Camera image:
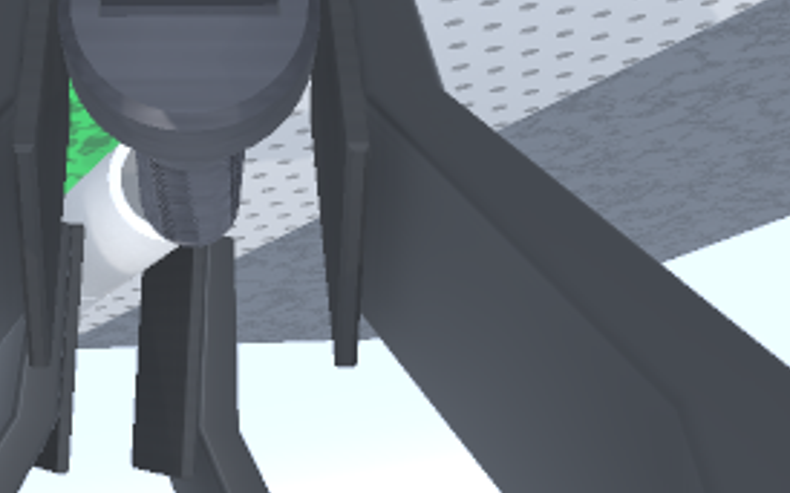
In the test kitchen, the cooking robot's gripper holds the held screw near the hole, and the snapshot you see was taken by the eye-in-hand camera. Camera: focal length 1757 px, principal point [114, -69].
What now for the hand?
Tilt the held screw's back end 20° right, pivoting on its tip. Move the held screw 4.4 mm right and 8.3 mm up in the image. Then slide it straight in.
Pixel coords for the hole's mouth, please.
[165, 182]
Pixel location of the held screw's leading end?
[190, 199]
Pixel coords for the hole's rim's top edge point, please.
[164, 137]
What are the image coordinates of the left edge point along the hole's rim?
[120, 178]
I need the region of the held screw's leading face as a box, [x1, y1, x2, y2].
[142, 152, 239, 246]
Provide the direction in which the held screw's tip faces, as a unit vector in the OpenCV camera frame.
[0.04, 0.41, 0.91]
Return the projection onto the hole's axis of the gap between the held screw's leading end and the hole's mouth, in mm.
22.2
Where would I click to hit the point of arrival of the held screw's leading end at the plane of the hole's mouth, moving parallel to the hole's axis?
[133, 242]
